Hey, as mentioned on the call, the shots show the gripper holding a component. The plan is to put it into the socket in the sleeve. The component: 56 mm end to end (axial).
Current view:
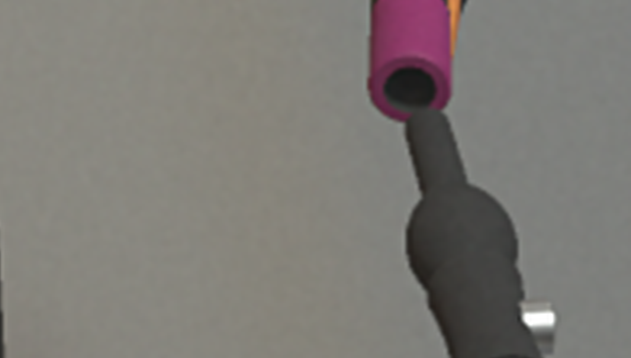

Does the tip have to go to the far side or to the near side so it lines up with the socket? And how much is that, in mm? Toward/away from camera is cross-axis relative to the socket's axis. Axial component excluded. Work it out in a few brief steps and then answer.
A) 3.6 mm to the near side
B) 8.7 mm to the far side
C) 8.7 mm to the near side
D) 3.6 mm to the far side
Tip at [426, 126], socket at [410, 89]
Gap along the axis ≈ 1.0 mm
Pushed straight in, it lands at [426, 120]
Its miss has a component of 30.8 px to the far side
Scale that way ≈ 8.64 px/mm
Offset = 30.8 / 8.64 = 3.6 mm
Answer: A
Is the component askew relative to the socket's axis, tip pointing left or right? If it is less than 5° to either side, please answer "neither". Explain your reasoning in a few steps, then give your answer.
Tip at [426, 126]
30 mm back along its center line: [485, 329]
If it were straight, that would be at [428, 322]
The difference has a component of 57.2 px right
At about 11.85 px/mm, that's 57.2 / 11.85 = 4.8 mm
Its rear end leans asin(4.8 / 30) = 9° that way, so its tip points left
Answer: left
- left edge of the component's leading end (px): [403, 128]
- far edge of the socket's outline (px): [410, 112]
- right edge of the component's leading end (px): [449, 124]
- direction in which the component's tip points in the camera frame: [-0.10, -0.42, 0.90]
